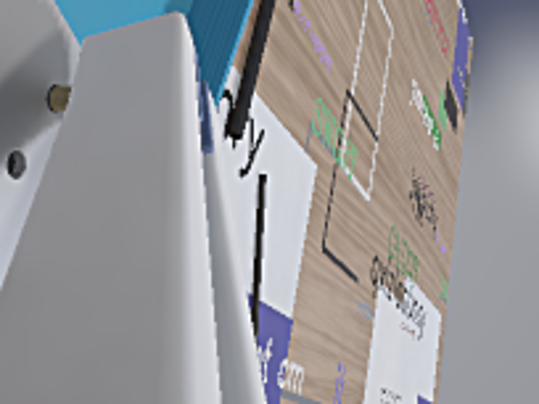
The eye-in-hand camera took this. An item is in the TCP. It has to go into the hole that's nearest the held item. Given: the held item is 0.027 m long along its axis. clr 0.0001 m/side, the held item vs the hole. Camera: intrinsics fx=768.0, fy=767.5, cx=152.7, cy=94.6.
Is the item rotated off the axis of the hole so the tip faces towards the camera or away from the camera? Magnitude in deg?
Hard to tell from this view: somewhere between 8° towards and 23° away. I'd look again from closer, or from another side.
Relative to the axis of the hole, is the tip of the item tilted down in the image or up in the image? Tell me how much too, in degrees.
Hard to tell from this view: probably between 20° up and 11° down. I'd look again from closer, or from another side.
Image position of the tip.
[56, 98]
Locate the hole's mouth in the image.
[55, 98]
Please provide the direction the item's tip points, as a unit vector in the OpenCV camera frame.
[-0.86, -0.02, 0.51]
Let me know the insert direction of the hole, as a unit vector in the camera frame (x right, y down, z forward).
[-0.86, -0.02, 0.51]
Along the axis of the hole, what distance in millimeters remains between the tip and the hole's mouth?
0 mm
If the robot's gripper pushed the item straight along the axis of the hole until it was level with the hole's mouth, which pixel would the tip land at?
[55, 98]
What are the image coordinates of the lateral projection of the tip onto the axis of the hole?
[56, 98]
